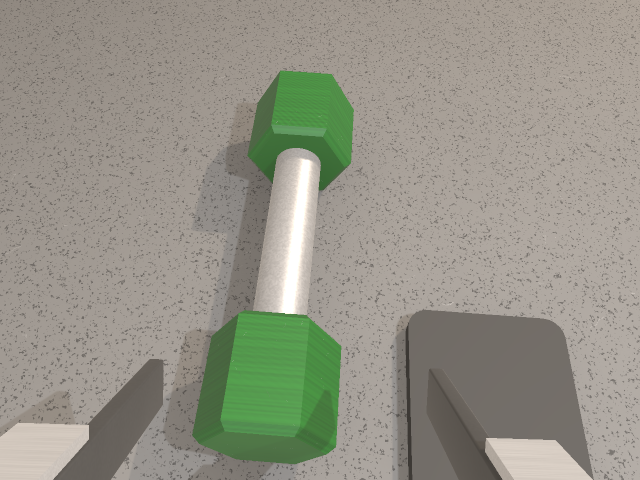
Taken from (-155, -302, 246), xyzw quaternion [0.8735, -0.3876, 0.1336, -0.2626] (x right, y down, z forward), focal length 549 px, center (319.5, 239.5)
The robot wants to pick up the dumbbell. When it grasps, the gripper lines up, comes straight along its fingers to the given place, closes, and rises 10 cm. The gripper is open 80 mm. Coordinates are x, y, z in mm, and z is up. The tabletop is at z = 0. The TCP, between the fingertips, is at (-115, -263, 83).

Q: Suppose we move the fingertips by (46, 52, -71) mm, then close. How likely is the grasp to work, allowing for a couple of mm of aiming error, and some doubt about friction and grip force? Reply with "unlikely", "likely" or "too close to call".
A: too close to call
